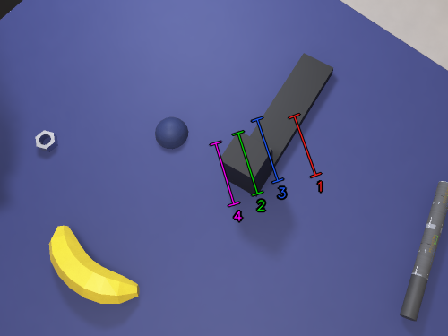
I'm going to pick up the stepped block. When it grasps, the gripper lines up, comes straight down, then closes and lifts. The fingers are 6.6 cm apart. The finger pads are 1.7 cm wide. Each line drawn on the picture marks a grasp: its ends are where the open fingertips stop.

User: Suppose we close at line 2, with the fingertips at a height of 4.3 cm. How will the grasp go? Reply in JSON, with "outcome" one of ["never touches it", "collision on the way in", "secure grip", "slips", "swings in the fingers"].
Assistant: {"outcome": "secure grip"}
